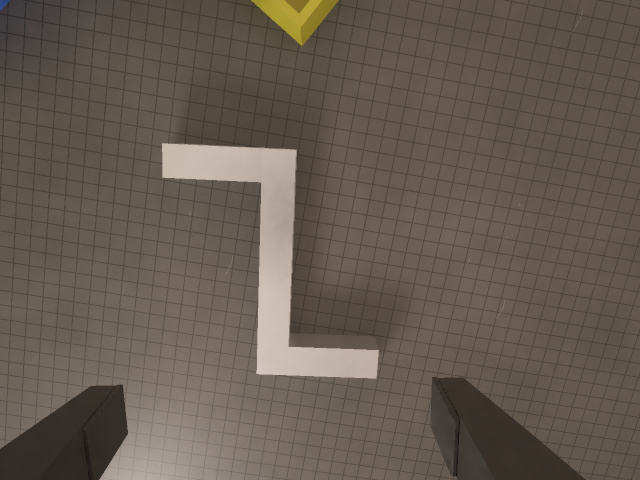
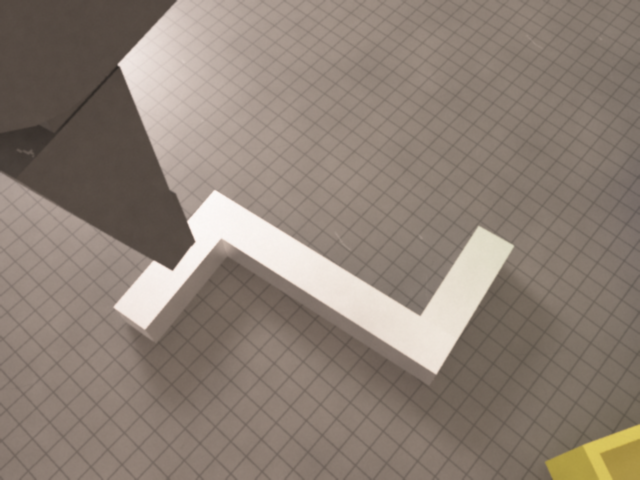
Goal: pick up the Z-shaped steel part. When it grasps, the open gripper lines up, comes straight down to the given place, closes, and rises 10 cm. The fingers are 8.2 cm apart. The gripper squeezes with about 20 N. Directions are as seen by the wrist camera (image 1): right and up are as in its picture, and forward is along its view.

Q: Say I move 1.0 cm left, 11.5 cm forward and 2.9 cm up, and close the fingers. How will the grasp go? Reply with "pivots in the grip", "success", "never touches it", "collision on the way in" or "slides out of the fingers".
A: never touches it

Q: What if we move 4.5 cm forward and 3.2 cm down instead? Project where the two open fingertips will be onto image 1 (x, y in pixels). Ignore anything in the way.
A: (176, 453) and (402, 447)

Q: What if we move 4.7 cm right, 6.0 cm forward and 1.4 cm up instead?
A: (307, 318) and (514, 314)

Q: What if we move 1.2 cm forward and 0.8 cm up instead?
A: (142, 367) and (421, 361)

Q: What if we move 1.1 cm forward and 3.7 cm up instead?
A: (140, 269) and (422, 263)
